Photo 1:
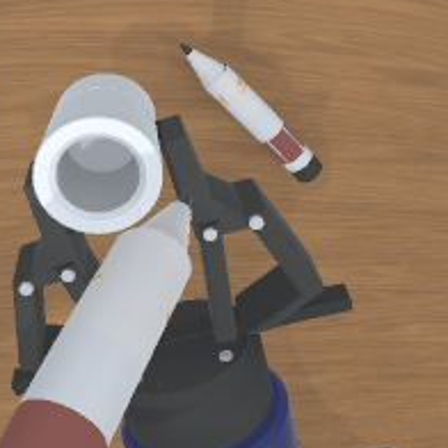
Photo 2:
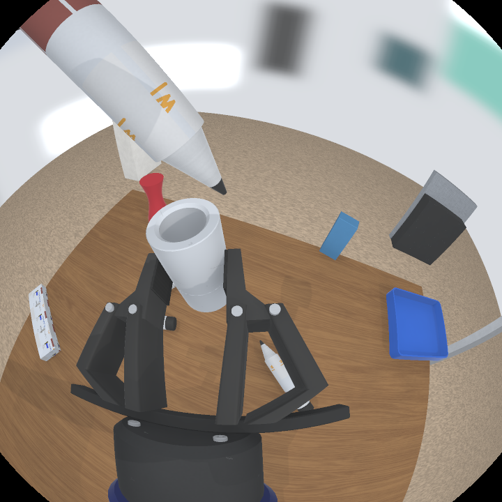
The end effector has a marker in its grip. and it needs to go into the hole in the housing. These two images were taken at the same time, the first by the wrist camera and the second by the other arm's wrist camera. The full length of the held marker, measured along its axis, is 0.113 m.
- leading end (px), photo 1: (188, 195)
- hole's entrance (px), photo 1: (97, 177)
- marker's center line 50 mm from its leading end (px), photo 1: (110, 335)
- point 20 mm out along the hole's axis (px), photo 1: (93, 205)
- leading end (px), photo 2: (224, 193)
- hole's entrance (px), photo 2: (181, 220)
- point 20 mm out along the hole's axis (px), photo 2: (168, 182)
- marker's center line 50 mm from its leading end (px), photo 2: (124, 80)
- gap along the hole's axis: 17 mm
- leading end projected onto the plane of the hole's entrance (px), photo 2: (229, 226)
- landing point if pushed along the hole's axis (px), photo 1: (183, 173)
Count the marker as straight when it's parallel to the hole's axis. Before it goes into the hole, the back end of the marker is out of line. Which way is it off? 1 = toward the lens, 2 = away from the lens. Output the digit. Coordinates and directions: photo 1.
2
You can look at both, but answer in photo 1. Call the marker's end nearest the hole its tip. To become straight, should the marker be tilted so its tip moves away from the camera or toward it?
It should be tilted so its tip moves away from the camera.
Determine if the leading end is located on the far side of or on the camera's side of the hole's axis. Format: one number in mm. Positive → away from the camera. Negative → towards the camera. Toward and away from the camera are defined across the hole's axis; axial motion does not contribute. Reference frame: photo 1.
0
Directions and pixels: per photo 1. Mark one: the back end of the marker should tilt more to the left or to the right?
right
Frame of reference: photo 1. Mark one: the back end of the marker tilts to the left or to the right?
left
